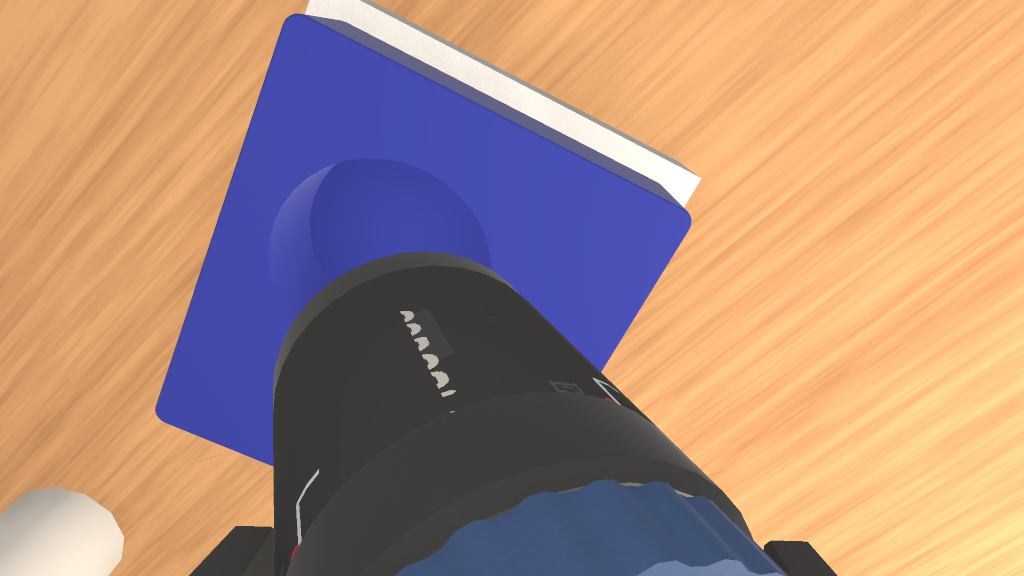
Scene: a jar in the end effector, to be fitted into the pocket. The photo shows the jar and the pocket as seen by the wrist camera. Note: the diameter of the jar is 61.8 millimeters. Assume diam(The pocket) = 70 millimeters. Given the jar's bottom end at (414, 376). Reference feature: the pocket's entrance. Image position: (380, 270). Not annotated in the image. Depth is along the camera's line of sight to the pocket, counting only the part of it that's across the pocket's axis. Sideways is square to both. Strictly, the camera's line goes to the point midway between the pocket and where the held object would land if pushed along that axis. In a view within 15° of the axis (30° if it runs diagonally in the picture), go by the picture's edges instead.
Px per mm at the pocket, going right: 3.3
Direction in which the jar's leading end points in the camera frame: [-0.34, -0.33, 0.88]
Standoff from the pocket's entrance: 55.4 mm
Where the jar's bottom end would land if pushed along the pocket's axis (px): (444, 291)
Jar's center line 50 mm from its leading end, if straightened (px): (361, 528)
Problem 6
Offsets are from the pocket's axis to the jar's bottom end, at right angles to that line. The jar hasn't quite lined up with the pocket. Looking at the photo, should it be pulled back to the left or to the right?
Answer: It should be pulled back to the left.
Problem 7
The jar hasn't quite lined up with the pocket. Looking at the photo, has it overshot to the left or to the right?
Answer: It has overshot to the right.
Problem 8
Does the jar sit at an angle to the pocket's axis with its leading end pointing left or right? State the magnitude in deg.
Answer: Left, 19°
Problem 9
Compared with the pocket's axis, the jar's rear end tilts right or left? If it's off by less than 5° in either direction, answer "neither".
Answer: Right
